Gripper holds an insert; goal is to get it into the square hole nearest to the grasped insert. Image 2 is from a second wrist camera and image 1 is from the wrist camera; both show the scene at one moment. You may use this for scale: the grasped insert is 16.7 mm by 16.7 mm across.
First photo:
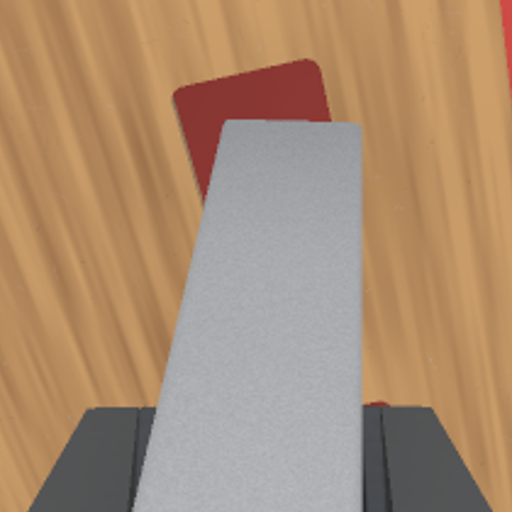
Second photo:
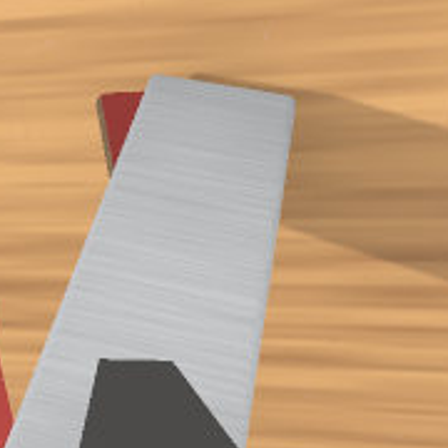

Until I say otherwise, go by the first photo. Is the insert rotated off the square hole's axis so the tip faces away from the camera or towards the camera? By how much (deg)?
Away, 1°
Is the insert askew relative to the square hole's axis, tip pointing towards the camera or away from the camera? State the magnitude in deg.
Away, 1°
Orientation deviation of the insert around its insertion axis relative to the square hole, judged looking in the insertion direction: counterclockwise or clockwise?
clockwise
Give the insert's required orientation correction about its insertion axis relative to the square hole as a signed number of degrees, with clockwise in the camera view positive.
-13°
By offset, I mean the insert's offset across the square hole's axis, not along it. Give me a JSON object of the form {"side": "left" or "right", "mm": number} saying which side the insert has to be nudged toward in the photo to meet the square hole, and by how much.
{"side": "left", "mm": 3.7}
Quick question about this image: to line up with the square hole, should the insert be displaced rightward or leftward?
It should be displaced leftward.
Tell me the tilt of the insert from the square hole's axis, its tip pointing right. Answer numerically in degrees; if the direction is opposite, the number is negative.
4
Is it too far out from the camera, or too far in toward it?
Too far out from the camera, 4.5 mm.
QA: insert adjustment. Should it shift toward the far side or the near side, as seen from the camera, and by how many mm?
Near side, 4.5 mm
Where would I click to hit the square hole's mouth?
(260, 144)
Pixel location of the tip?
(291, 186)
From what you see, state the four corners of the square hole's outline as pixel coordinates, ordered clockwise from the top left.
(167, 89), (317, 55), (347, 196), (207, 225)
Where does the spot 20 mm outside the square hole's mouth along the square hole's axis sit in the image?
(260, 217)
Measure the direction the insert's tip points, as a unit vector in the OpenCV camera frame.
[0.04, -0.60, 0.80]
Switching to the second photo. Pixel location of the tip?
(214, 145)
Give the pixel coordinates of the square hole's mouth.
(177, 157)
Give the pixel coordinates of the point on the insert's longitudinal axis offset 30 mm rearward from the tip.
(170, 317)
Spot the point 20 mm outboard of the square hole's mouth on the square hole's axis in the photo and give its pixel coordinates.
(149, 250)
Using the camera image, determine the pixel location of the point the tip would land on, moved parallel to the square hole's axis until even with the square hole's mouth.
(217, 135)
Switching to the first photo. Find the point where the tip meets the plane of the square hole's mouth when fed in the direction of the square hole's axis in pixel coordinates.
(291, 177)
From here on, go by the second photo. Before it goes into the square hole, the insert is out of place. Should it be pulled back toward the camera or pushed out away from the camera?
Pushed out
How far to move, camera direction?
4.4 mm away from the camera.
